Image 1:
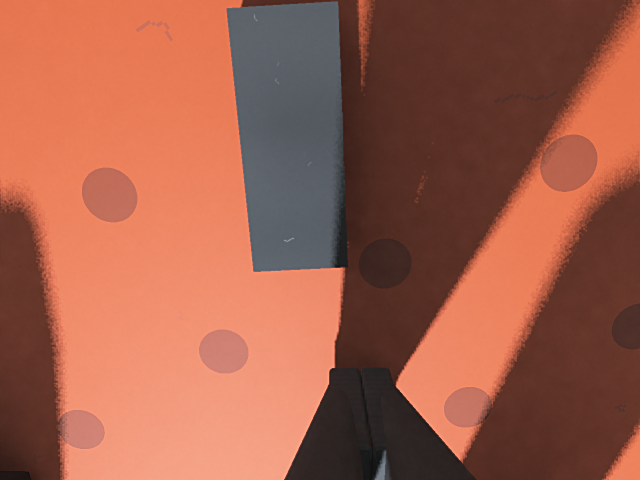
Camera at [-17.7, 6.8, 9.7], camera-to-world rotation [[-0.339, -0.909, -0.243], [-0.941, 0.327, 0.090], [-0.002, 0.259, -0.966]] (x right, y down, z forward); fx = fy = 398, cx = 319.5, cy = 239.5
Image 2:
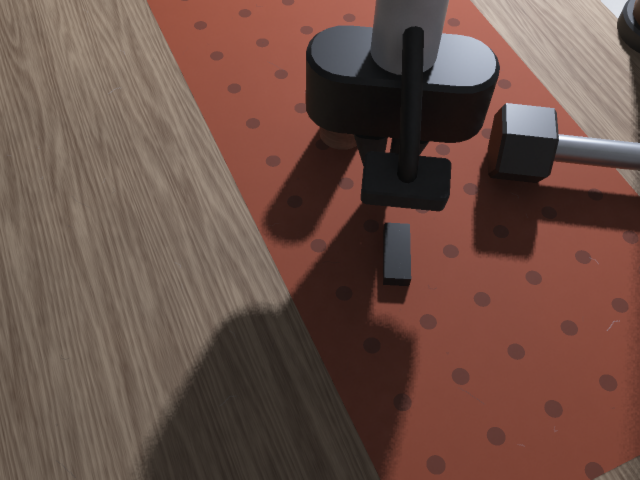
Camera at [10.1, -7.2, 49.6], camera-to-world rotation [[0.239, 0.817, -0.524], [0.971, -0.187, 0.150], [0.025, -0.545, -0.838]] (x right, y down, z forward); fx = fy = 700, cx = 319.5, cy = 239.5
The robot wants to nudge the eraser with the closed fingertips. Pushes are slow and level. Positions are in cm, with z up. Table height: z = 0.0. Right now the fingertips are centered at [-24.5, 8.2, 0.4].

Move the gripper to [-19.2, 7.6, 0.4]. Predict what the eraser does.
It slides along with almost no turn.

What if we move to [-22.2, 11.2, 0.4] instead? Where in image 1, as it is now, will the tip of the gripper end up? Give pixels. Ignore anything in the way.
[224, 358]
